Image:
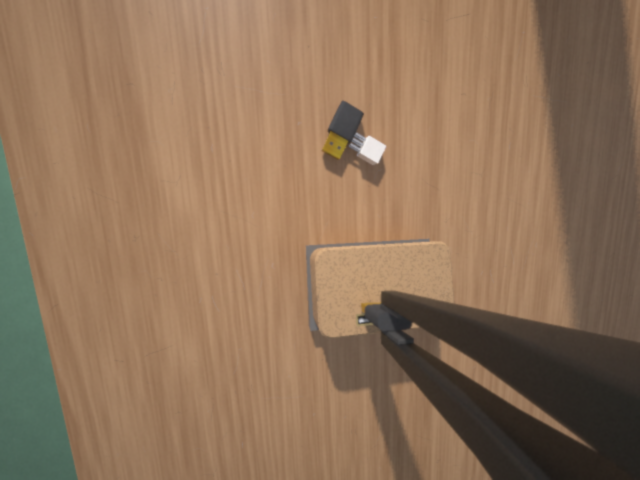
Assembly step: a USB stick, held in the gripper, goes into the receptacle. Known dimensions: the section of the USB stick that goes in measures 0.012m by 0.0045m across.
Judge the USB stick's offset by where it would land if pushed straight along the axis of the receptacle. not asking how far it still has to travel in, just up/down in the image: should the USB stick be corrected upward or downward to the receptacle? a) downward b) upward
a
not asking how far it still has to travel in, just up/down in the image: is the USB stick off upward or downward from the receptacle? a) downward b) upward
b
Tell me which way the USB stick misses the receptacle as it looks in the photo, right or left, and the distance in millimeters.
Right, 1 millimeter
